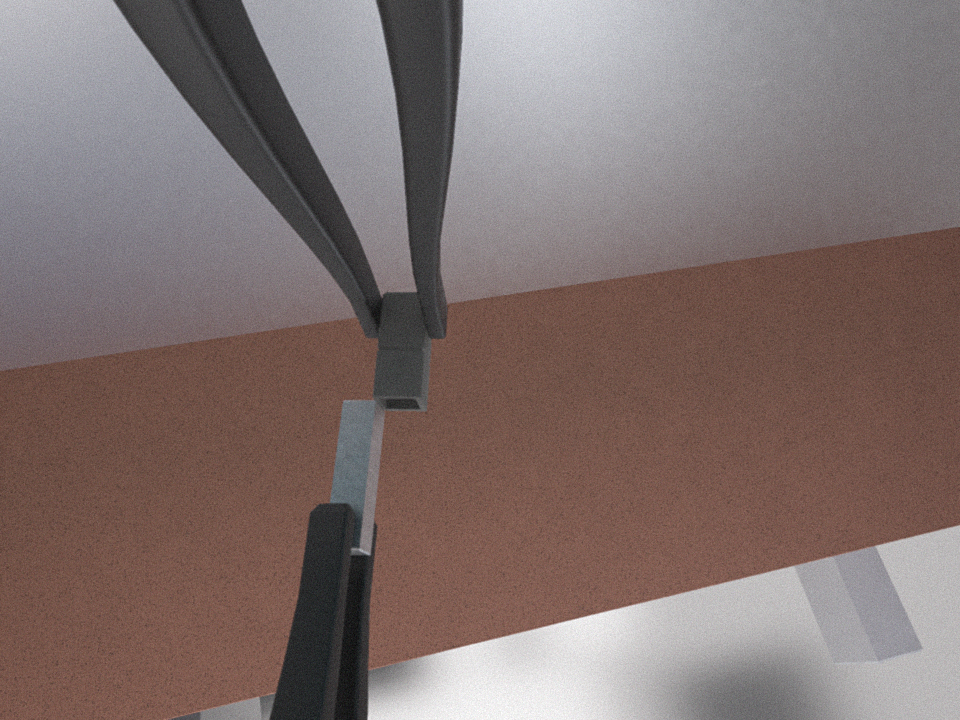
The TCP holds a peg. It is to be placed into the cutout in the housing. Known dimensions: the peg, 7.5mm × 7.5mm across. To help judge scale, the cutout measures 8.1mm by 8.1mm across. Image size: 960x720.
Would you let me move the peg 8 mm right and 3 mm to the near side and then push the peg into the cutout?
No. Swing the peg's tail end 2.9° to the far side, pivoting on its tip. Turn it 5.1° clockwise, as seen from its tail end. Then make that move, and push it straight in.
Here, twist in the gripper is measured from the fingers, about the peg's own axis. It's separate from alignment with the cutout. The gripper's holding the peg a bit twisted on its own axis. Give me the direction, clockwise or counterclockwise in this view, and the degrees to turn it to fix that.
Counterclockwise, 5.5°
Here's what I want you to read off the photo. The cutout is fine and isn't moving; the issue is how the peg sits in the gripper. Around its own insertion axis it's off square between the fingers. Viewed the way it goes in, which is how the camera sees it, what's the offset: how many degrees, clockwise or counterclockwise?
5.5 degrees clockwise
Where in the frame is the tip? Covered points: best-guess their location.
[364, 405]
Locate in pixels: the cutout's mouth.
[400, 404]
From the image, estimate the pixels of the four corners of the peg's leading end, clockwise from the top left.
[343, 400], [375, 399], [385, 411], [353, 411]
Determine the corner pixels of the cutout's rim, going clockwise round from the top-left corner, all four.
[378, 398], [415, 398], [420, 409], [386, 409]
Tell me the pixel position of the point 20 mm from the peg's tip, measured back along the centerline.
[354, 494]
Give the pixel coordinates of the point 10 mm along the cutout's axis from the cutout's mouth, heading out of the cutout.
[396, 447]
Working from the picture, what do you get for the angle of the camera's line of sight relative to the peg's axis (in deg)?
70.6°
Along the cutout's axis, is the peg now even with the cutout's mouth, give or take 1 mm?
yes
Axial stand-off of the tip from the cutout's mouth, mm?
0 mm
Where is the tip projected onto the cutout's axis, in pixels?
[400, 405]
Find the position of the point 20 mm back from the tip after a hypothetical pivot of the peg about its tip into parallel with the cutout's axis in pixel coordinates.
[355, 495]
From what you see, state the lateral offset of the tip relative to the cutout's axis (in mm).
8 mm
